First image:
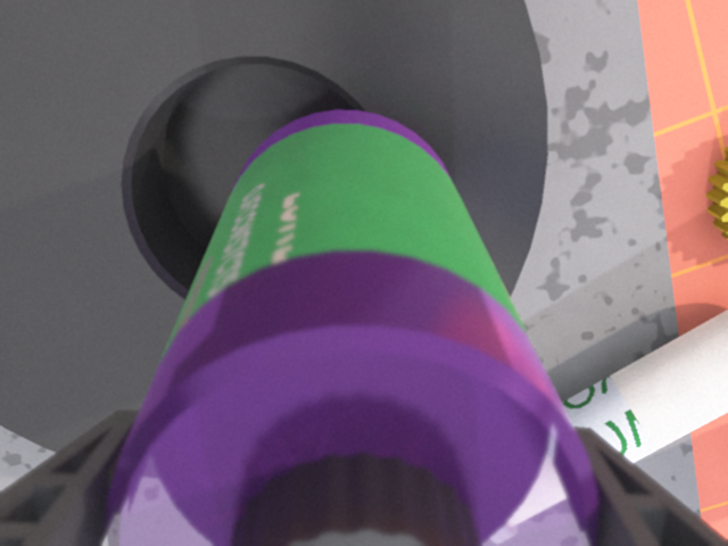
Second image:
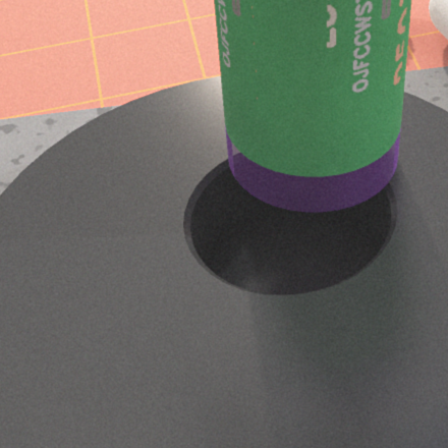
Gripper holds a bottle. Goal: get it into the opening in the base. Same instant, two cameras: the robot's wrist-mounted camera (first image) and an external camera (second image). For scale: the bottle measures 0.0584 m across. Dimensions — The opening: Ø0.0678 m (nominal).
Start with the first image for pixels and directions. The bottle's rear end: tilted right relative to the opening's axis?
Yes
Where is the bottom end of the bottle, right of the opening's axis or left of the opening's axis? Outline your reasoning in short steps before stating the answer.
Leading end at (344, 221), opening at (259, 198)
Gap along the axis ≈ 4.4 mm
Pushed straight in, it lands at (345, 217)
Its miss has a component of 87.5 px right
Scale that way ≈ 3.83 px/mm
Offset = 87.5 / 3.83 = 22.8 mm
Answer: Right
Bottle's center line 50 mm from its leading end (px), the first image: (347, 306)
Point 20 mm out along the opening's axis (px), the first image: (247, 219)
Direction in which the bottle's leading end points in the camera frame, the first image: [-0.03, -0.40, 0.92]
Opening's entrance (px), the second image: (290, 212)
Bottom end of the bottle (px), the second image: (313, 157)
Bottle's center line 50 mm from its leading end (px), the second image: (313, 32)
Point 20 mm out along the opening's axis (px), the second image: (284, 168)
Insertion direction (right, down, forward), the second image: [0.04, 0.63, 0.78]
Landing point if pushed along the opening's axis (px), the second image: (314, 166)
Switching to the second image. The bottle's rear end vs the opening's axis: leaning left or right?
Right
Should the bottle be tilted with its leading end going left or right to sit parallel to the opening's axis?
Right
